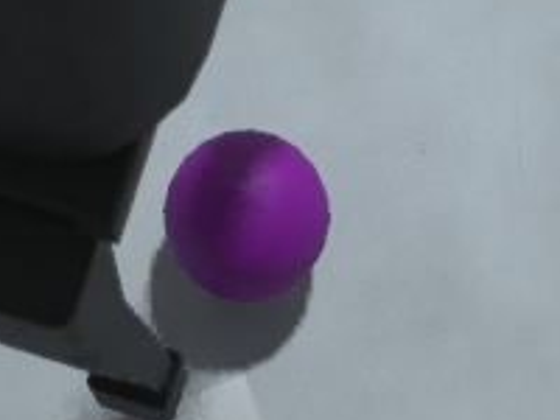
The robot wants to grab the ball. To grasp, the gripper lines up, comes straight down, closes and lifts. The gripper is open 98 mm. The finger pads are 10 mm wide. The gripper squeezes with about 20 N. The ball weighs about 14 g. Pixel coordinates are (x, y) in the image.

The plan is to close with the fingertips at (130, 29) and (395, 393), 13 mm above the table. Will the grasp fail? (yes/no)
no
